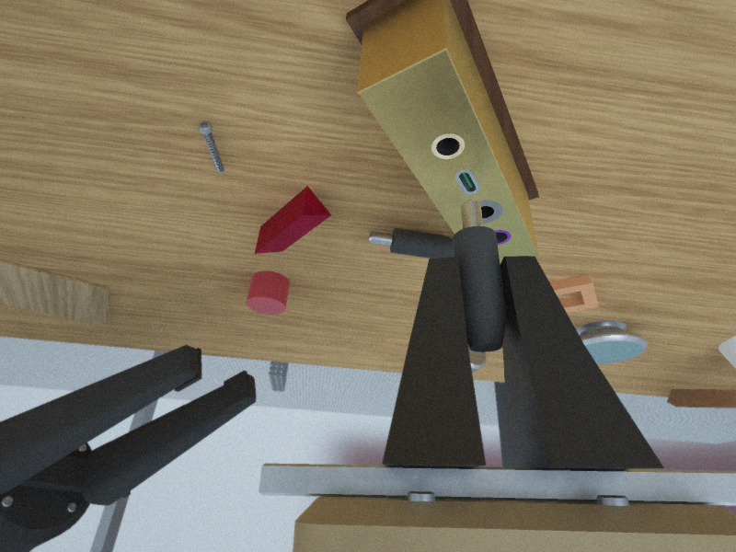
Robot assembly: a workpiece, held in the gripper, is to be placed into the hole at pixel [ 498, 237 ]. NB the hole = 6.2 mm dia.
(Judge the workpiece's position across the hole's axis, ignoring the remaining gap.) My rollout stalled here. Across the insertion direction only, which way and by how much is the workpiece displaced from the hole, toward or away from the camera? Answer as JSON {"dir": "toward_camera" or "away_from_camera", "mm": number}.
{"dir": "toward_camera", "mm": 28.8}
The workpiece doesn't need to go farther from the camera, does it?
Yes, it does.
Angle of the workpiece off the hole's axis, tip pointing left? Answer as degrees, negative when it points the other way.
0
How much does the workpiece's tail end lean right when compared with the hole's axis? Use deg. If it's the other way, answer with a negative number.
0
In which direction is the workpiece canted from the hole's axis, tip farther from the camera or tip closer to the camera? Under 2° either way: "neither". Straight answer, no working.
closer
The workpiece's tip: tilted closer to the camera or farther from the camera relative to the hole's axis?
closer
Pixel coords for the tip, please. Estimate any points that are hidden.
[470, 203]
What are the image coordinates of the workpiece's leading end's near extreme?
[469, 199]
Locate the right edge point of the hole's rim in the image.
[507, 236]
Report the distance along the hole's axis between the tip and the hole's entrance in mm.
7.4 mm
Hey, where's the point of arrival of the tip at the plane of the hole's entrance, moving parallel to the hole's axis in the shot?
[468, 183]
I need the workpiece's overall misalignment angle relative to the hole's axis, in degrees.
6°
